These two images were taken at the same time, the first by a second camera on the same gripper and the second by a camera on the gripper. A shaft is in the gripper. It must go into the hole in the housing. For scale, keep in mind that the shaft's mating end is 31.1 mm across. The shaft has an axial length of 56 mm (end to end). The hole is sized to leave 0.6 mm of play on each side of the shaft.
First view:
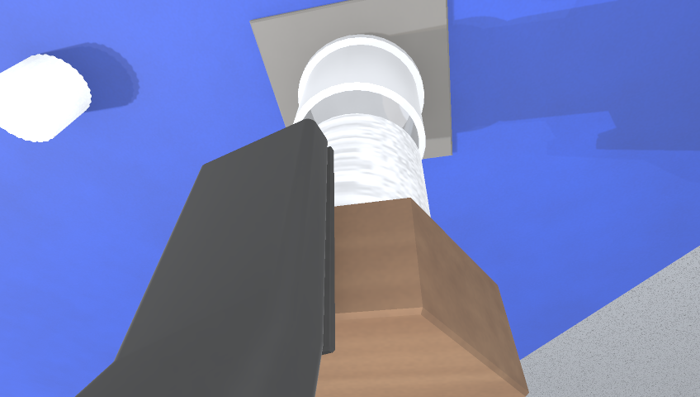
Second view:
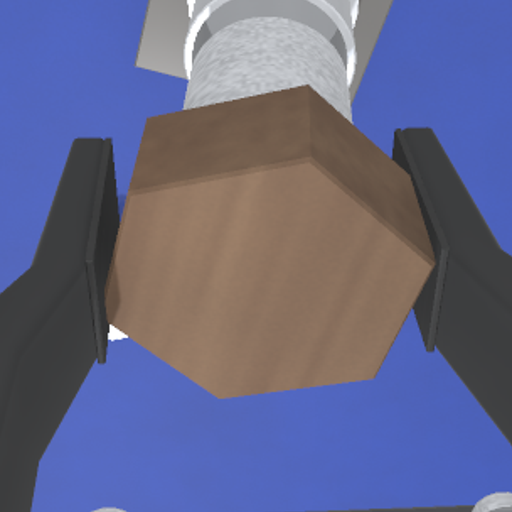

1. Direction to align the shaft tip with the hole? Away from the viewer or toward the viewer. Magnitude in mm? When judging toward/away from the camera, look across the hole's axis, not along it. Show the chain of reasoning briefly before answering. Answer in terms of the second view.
The second view: leading end at [268, 83], hole at [269, 62]
The first view: leading end at [358, 166], hole at [357, 147]
Let g be the gap along the axis, d the offset away from the second view's camera, and s the offset to the right in the second view
s ≈ 0.1 mm
In the second view it looks 4.2 mm out along the axis: 0.51 g + 0.86 d = 4.2
In the first view it looks 0.4 mm across the axis (right is positive): -0.9 d + 0.44 s = 0.4
Solving: g = 8.9 mm, d = -0.4 mm
=> Away, 0.4 mm
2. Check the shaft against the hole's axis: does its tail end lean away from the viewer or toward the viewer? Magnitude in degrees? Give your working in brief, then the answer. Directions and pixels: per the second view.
If it were straight, the shaft would be seen about 32° from end-on
It's seen about 32° from end-on
Its tail end leans 32 - 32 = 0°
=> 0°
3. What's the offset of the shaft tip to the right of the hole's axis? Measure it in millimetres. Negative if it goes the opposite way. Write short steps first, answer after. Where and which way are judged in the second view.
Leading end at [268, 83], hole at [269, 62]
Gap along the axis ≈ 9.0 mm
Pushed straight in, it lands at [269, 60]
Its miss has a component of 0.3 px to the right
Scale that way ≈ 4.84 px/mm
Offset = 0.3 / 4.84 = 0.1 mm
=> 0.1
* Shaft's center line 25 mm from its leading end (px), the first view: [354, 241]
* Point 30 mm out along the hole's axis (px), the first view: [352, 226]
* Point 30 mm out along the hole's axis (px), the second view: [263, 148]
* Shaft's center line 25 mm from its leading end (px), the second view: [265, 160]
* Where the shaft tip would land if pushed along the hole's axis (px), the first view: [359, 146]
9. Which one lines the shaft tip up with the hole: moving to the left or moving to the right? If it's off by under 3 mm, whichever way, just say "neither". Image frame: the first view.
neither
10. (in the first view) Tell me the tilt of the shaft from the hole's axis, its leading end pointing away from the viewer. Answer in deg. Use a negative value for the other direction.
0
